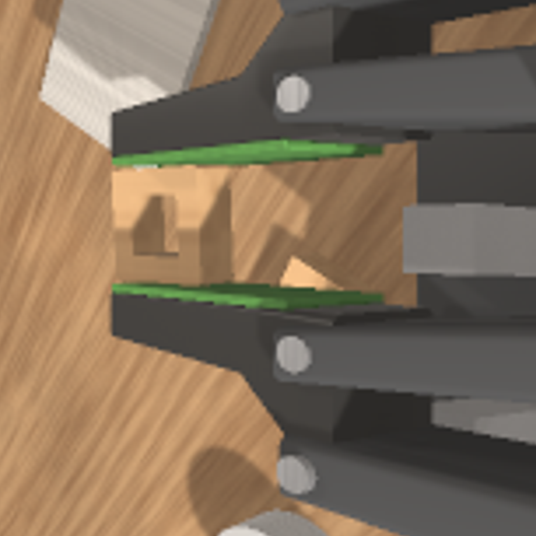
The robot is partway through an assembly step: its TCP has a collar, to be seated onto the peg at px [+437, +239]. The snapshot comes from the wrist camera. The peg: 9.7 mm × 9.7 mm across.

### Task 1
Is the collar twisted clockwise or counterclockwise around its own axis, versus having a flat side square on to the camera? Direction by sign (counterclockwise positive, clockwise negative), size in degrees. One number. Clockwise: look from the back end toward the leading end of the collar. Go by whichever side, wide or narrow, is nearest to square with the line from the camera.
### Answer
-3
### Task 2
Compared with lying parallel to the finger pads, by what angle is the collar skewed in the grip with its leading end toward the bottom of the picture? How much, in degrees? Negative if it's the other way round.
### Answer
-3
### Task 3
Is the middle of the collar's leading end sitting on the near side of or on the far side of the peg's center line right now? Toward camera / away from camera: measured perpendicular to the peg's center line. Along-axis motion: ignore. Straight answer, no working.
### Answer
far side
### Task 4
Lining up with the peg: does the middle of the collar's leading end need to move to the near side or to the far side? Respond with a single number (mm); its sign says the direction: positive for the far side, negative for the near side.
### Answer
-34.9
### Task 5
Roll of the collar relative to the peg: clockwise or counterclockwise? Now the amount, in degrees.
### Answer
1 deg clockwise
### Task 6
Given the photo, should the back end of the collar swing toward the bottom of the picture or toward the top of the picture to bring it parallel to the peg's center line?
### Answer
up
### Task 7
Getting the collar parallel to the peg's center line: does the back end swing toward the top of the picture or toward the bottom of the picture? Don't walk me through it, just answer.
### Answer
up
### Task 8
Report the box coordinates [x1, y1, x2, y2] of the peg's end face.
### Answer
[402, 203, 475, 275]
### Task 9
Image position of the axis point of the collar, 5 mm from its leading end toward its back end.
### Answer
(165, 224)
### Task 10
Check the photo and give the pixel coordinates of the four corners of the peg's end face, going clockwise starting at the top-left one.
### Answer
(403, 206), (475, 203), (475, 275), (402, 272)
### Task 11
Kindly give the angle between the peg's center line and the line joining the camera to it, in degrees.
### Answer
30
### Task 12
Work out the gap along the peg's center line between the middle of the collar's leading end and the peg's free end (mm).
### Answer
11.6
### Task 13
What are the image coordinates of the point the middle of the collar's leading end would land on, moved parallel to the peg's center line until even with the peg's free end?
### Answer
(234, 225)
